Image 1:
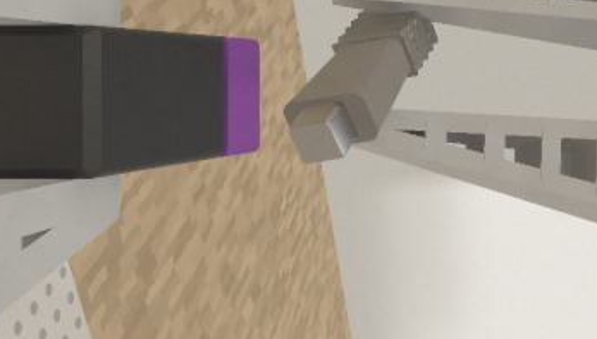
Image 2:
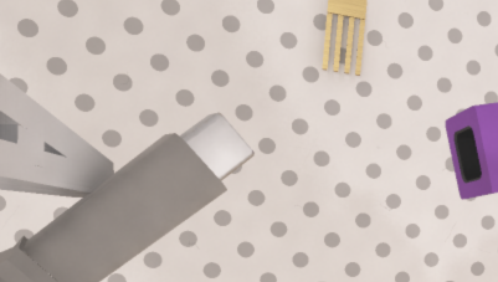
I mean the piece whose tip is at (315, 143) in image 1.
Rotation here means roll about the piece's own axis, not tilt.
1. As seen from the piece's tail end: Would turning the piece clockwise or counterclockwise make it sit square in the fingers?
Counterclockwise

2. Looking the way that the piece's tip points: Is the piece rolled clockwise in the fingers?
Yes

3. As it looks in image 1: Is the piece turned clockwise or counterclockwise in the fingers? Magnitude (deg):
10° counterclockwise

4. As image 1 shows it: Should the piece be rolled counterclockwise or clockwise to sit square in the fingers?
Clockwise
